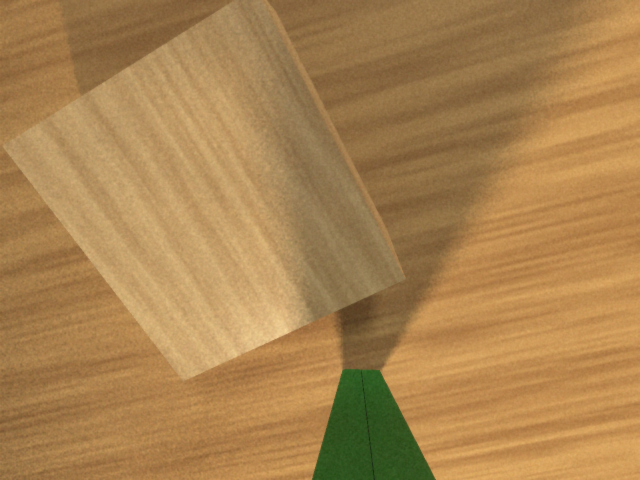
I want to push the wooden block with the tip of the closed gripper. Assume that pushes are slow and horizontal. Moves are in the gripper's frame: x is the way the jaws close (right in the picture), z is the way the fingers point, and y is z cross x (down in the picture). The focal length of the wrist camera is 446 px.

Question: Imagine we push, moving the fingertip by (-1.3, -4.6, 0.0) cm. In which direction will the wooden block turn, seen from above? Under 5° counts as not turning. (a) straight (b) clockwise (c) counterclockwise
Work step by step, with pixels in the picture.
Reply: The push goes from (359, 383) to (312, 218).
In the picture, it goes mostly up.
The center of mass is at (230, 195). Projected to the push's height, it's at (238, 184).
The push's line passes right of the center of mass.
Pushing up, right of the center of mass, turns it counterclockwise.
Answer: c

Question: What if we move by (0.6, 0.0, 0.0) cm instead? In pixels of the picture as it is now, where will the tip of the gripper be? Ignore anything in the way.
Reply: (381, 383)

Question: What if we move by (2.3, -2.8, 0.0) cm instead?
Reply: (457, 291)
